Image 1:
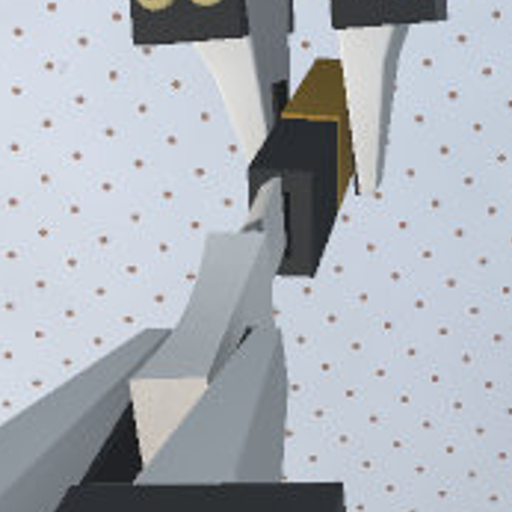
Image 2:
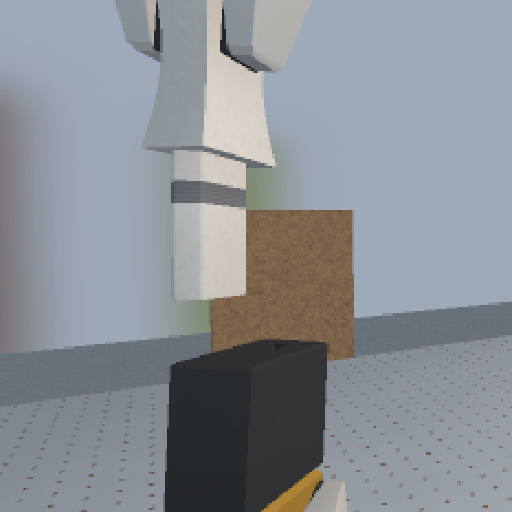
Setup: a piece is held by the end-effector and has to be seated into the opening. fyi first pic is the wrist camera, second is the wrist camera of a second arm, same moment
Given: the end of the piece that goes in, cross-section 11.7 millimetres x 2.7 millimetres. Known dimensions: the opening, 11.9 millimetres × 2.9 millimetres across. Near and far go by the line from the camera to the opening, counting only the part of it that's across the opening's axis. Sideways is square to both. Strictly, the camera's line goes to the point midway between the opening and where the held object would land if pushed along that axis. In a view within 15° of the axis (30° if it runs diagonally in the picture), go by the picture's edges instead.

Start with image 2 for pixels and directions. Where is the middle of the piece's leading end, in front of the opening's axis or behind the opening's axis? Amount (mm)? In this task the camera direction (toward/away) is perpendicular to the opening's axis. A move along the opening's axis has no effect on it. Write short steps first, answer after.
Image 2: tip at (215, 297), opening at (258, 350)
Image 1: tip at (273, 211), opening at (281, 225)
Let g be the gap along the axis, d the offset away from image 2's camera, and s the offset to the right in image 2
s ≈ -5.0 mm
In image 2 it looks 6.3 mm out along the axis: 0.98 g + 0.17 d + 0.01 s = 6.3
In image 1 it looks -1.8 mm across the axis (right is positive): 0.82 d - 0.57 s = -1.8
Solving: g = 7.5 mm, d = -5.7 mm
Answer: In front, 5.7 mm

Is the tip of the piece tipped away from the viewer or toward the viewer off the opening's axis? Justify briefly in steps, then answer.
Tip at (215, 297)
30 mm back along its center line: (215, 40)
If it were straight, that would be at (228, 39)
The difference has a component of 2.4 px away from the viewer
At about 2.66 px/mm, that's 2.4 / 2.66 = 0.9 mm
Its back end leans asin(0.9 / 30) = 2° that way, so its tip points toward the viewer
Answer: Toward

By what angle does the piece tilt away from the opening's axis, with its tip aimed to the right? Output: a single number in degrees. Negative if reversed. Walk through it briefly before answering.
Tip at (215, 297)
30 mm back along its center line: (215, 40)
If it were straight, that would be at (228, 39)
The difference has a component of 12.5 px to the left
At about 9.67 px/mm, that's 12.5 / 9.67 = 1.3 mm
Its back end leans asin(1.3 / 30) = 2° that way, so its tip points to the right
Answer: 2

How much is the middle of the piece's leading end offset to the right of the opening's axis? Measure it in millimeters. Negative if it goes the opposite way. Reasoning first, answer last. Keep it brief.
Tip at (215, 297), opening at (258, 350)
Gap along the axis ≈ 7.4 mm
Pushed straight in, it lands at (212, 361)
Its miss has a component of 45.7 px to the left
Scale that way ≈ 9.11 px/mm
Offset = 45.7 / 9.11 = 5.0 mm
Answer: -5.0

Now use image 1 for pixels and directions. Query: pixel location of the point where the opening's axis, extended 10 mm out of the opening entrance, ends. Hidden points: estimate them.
(261, 267)

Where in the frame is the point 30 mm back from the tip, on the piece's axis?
(205, 375)

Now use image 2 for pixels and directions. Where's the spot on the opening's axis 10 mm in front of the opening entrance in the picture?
(262, 272)

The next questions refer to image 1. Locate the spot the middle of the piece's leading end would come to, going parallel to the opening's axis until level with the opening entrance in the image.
(288, 183)
